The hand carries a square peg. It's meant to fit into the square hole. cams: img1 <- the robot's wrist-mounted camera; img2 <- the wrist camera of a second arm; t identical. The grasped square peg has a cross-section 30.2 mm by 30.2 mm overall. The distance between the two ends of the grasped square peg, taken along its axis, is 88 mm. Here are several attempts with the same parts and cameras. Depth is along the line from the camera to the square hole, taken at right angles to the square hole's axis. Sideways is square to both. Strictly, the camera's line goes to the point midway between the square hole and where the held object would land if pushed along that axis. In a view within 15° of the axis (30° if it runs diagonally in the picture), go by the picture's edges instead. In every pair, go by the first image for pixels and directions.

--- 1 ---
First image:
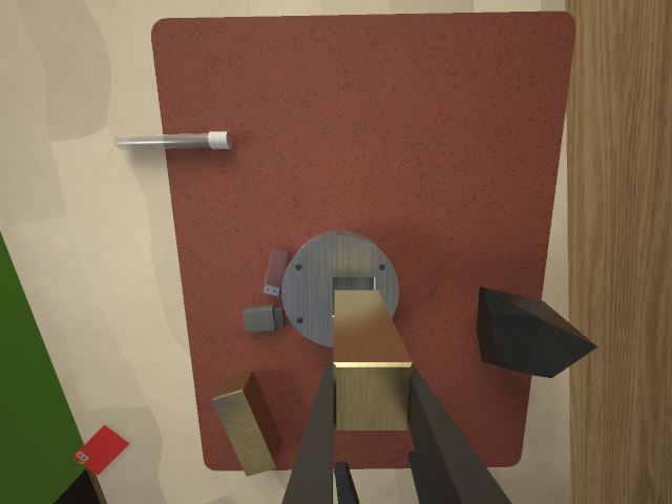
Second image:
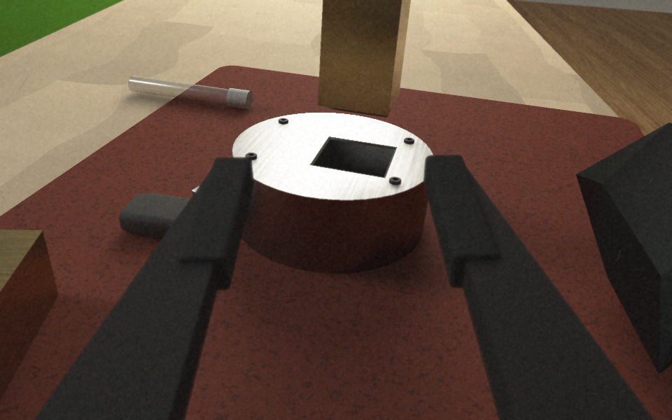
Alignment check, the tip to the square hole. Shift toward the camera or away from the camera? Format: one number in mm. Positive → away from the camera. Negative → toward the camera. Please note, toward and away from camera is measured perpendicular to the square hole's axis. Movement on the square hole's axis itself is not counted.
0.0
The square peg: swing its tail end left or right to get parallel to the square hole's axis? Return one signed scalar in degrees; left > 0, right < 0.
0
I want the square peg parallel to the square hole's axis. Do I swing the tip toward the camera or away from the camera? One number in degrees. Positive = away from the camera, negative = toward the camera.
0

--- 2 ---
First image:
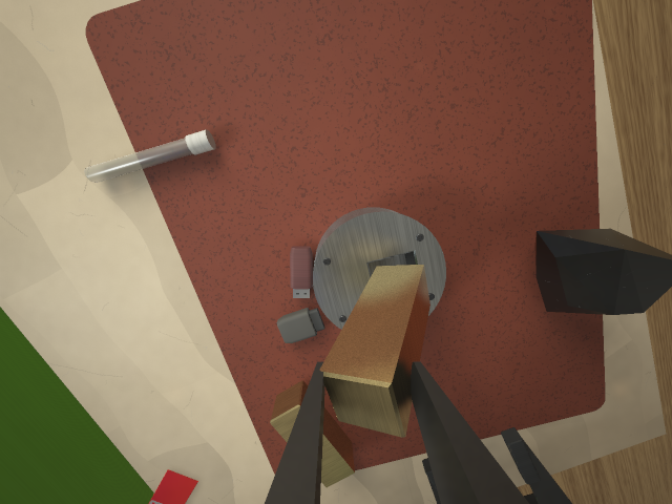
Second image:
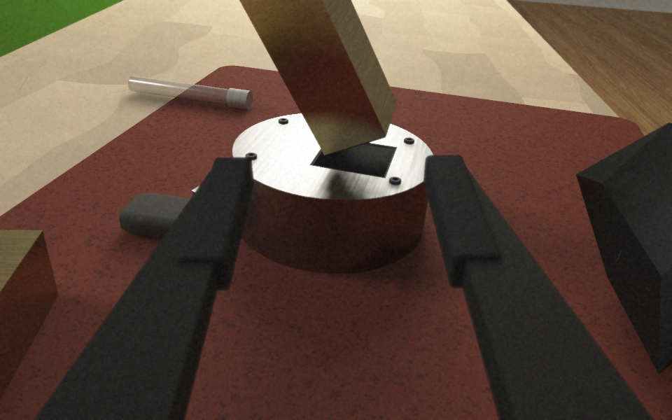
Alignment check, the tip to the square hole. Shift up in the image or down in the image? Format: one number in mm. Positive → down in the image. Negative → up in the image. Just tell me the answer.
+0.8
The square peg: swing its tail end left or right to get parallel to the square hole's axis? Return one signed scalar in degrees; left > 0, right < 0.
-25
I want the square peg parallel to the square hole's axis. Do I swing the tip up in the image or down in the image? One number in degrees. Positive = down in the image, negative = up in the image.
+14

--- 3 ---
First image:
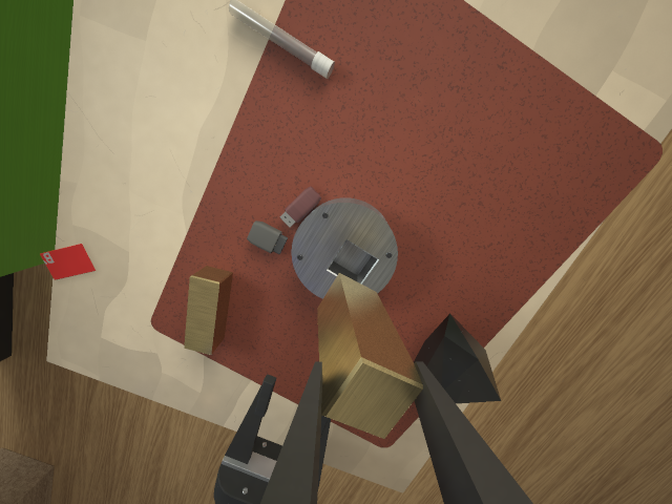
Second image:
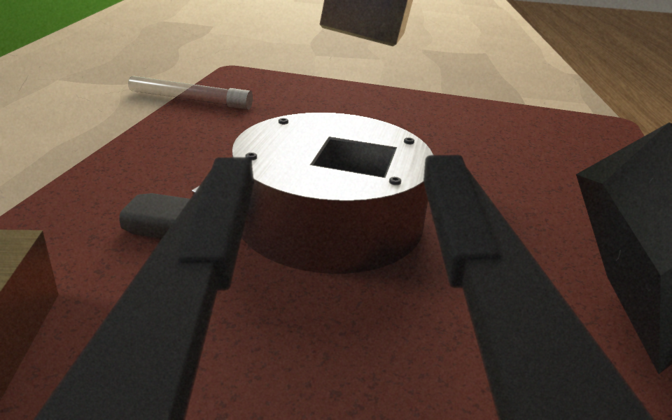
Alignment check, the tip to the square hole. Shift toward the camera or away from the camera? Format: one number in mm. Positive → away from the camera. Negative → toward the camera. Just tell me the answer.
-5.1
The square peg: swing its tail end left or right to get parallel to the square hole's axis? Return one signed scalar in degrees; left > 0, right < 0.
+9
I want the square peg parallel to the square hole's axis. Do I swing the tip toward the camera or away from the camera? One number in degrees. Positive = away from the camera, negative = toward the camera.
-1

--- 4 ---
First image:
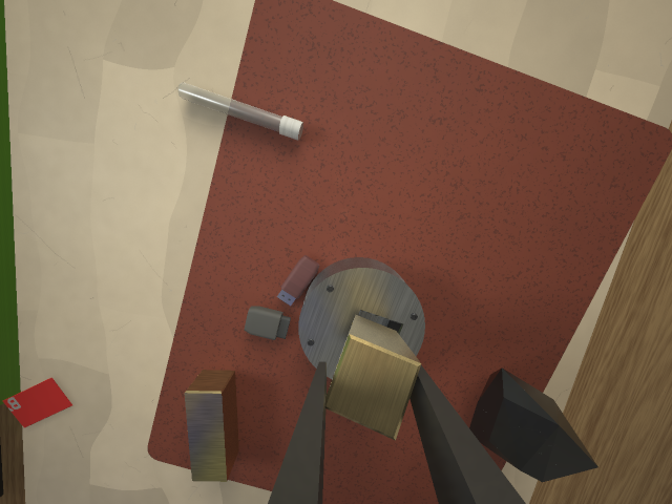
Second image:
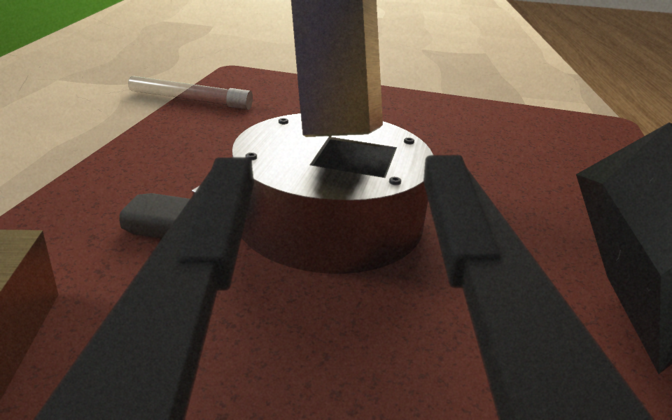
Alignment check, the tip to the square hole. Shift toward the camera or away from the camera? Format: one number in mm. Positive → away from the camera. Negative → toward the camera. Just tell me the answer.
+2.9
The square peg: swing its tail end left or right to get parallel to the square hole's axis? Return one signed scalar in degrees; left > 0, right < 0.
-1
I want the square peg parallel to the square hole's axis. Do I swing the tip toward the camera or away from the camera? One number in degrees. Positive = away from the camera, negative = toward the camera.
-19

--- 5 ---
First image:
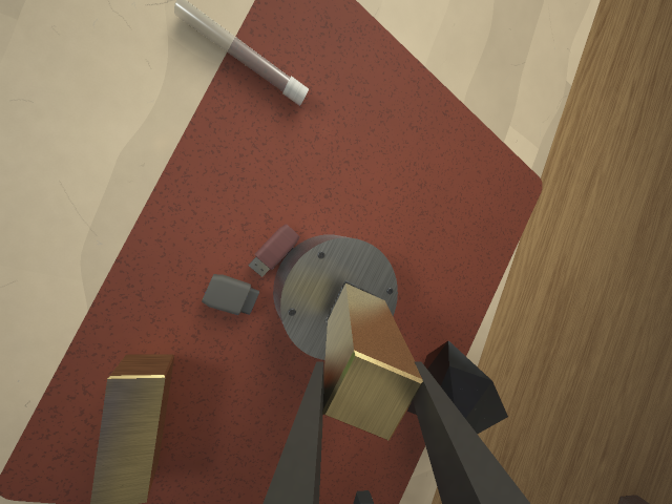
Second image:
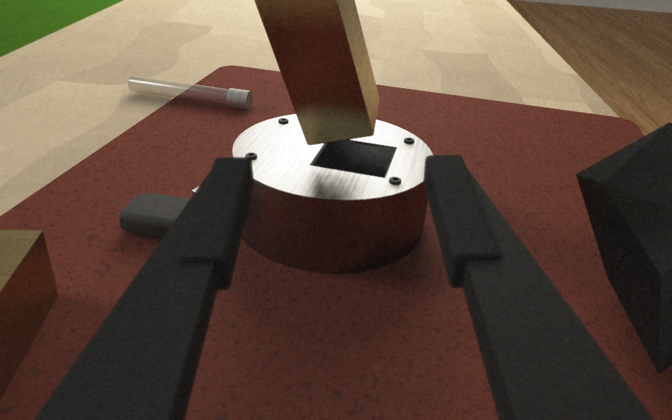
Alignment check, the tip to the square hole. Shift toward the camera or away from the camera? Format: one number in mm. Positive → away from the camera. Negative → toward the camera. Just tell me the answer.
+6.5
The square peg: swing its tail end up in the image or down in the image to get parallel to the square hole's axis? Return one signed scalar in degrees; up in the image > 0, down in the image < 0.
+15
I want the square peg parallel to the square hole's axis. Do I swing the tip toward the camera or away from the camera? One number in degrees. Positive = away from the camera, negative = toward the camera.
-14

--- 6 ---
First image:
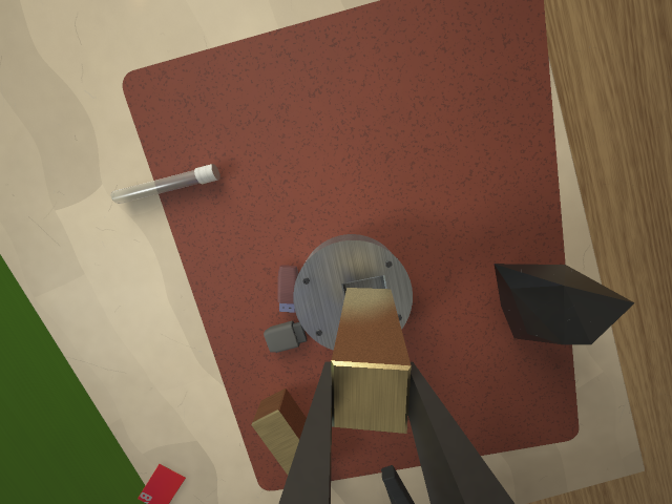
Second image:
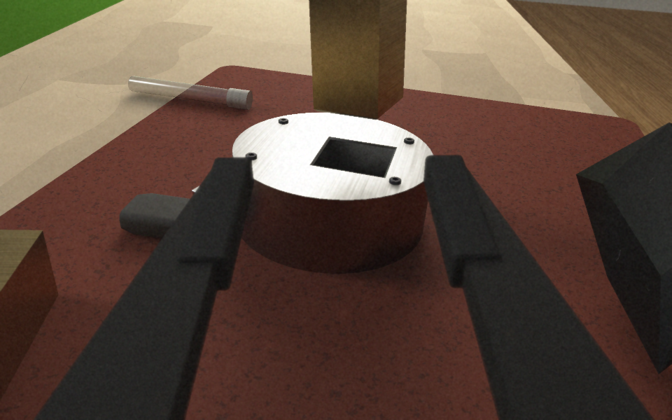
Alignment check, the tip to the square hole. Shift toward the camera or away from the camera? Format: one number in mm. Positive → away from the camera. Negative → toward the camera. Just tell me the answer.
+2.9
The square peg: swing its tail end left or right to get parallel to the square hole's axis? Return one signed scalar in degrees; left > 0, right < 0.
-5
